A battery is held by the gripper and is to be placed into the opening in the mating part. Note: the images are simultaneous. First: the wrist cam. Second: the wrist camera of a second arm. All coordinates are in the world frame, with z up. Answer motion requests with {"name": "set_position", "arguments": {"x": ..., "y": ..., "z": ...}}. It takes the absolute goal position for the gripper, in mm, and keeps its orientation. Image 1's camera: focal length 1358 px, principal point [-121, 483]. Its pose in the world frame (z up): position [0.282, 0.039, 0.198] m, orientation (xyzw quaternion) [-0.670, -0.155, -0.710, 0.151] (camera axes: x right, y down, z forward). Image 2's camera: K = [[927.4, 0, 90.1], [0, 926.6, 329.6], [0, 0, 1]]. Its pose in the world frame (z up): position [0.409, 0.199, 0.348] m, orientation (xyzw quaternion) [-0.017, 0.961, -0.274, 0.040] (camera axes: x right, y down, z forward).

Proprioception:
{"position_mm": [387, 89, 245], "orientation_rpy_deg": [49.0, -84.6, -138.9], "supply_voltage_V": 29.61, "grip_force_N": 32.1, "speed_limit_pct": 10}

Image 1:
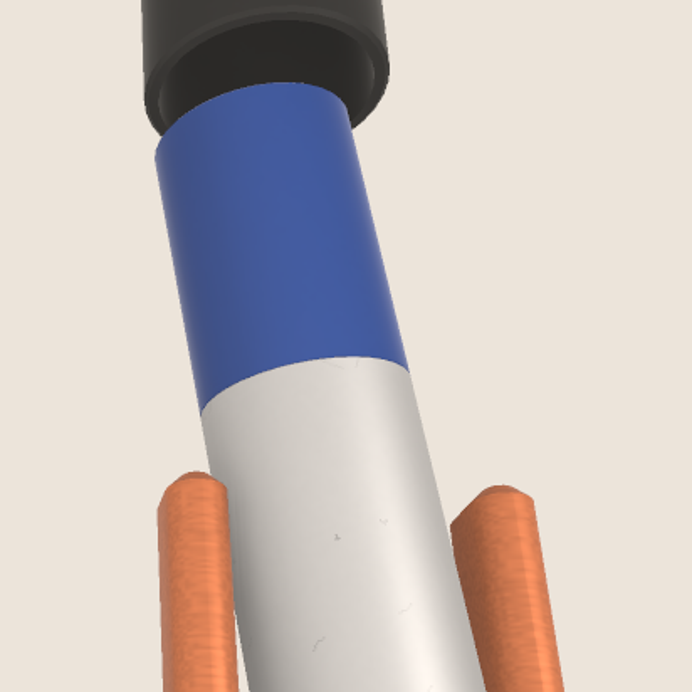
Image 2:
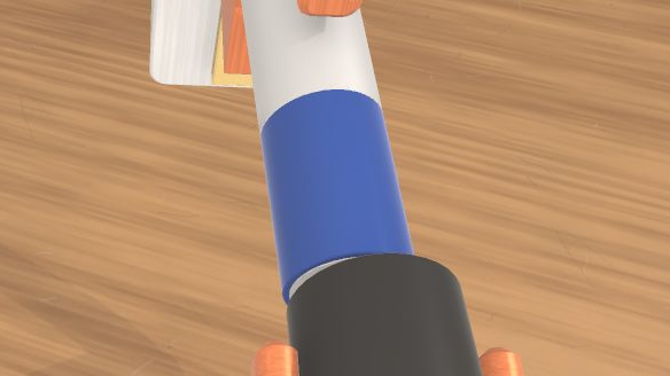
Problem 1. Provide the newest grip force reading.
32.1 N
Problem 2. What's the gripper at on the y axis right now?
89
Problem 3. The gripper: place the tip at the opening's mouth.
{"name": "set_position", "arguments": {"x": 385, "y": 92, "z": 246}}
